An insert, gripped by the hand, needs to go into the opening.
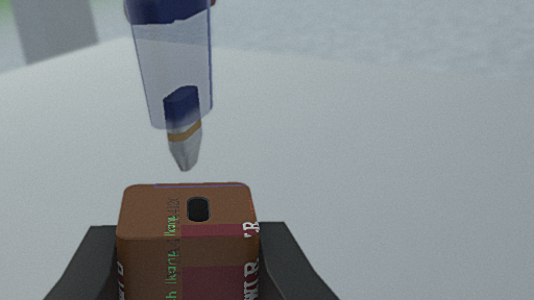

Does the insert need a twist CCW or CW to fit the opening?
It needs a 24° twist CCW.

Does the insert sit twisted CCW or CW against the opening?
It sits twisted 24° CW.

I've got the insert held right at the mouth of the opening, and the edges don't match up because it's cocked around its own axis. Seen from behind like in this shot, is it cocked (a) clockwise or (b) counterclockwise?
a

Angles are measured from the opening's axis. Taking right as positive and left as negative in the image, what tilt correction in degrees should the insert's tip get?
-5°

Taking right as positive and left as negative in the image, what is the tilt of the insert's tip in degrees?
5°

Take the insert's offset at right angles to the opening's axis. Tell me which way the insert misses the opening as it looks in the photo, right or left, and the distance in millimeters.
Left, 1.4 millimeters

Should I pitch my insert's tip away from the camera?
Yes.

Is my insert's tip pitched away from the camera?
No.

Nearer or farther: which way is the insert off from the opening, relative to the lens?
Nearer

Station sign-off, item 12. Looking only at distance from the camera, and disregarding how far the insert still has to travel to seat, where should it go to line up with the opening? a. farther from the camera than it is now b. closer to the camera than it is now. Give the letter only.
a
